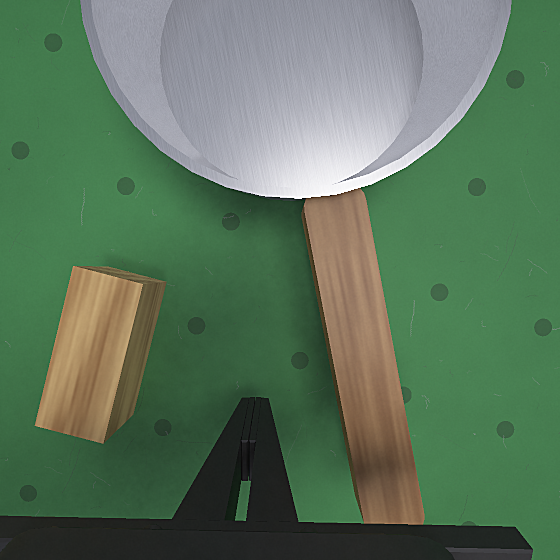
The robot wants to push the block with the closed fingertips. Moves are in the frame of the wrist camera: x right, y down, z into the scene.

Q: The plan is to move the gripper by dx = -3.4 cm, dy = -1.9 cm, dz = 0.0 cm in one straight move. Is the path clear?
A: Yes

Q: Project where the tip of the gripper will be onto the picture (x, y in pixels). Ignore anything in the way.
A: (177, 368)

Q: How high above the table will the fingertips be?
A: 1.6 cm

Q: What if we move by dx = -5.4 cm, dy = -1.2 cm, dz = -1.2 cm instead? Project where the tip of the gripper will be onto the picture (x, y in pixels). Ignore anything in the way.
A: (115, 396)

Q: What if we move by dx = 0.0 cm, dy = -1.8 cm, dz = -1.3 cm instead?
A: (252, 380)

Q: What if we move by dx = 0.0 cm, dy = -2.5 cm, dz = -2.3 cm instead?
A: (250, 372)

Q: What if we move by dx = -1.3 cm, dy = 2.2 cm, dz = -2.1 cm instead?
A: (214, 499)

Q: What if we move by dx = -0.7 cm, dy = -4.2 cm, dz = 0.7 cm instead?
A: (240, 314)
